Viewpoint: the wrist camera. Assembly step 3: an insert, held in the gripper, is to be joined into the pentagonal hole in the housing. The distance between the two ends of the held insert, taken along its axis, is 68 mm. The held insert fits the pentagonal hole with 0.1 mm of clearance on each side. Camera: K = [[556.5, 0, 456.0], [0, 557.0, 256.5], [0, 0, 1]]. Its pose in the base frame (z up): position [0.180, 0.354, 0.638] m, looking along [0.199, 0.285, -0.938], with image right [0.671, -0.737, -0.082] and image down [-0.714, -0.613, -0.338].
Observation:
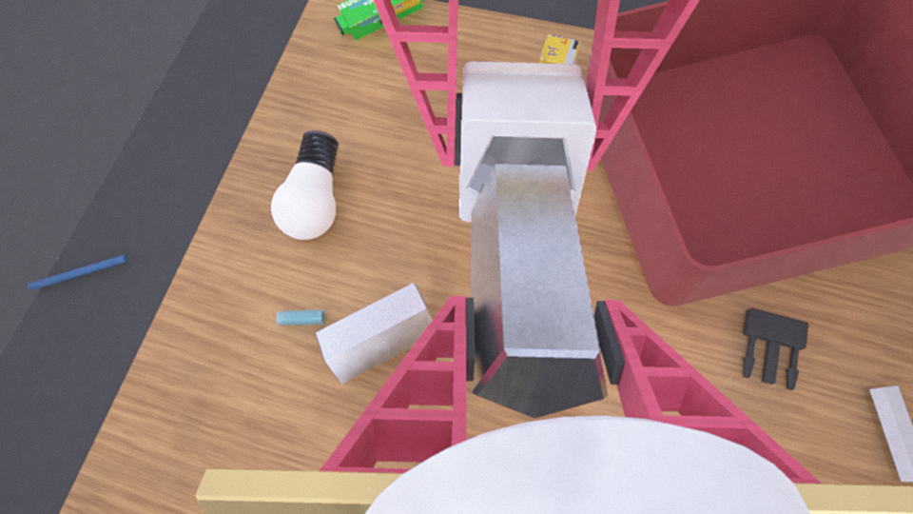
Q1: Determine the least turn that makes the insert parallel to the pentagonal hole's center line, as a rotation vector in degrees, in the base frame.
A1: [0, 0, 0]
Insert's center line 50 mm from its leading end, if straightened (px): (537, 325)
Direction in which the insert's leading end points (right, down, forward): [0.02, -0.74, 0.67]
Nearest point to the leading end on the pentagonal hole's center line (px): (524, 189)
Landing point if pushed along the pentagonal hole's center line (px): (523, 185)
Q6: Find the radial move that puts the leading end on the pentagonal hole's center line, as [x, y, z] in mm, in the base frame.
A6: [0.9, 1.2, 3.6]
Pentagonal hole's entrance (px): (522, 176)
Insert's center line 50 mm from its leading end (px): (537, 325)
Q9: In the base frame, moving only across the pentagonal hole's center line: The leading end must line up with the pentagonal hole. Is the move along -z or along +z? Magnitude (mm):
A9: +z, 3.6 mm
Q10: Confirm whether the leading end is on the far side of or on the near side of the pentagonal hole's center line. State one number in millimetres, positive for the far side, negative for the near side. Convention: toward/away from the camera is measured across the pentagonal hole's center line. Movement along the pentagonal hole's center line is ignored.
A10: +3.9
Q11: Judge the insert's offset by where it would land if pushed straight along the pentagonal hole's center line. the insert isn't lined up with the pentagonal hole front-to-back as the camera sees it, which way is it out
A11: back, away from the camera
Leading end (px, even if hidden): (524, 198)
